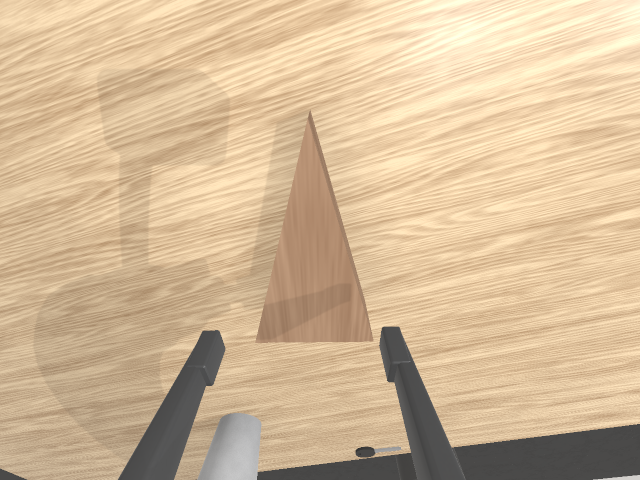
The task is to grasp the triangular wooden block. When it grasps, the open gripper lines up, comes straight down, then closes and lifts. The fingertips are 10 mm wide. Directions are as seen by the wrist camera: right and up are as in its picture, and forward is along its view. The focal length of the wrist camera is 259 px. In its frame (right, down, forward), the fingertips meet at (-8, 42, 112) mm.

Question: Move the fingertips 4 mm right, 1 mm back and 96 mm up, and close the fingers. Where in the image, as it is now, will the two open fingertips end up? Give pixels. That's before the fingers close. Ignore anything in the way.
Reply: (231, 118) and (389, 113)

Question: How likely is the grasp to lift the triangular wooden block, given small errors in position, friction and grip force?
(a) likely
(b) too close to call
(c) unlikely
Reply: b

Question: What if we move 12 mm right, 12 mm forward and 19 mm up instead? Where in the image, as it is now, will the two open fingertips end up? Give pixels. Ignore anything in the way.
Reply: (256, 291) and (398, 287)

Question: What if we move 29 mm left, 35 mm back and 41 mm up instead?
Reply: (85, 248) and (311, 242)

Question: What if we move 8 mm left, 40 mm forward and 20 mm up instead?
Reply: (234, 280) and (350, 277)

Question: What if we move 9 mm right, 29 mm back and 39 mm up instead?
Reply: (218, 253) and (429, 247)

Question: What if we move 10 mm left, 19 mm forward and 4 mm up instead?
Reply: (217, 316) and (352, 313)

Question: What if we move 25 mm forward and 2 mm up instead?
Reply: (240, 318) and (369, 315)

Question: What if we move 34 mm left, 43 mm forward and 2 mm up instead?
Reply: (192, 309) and (306, 307)
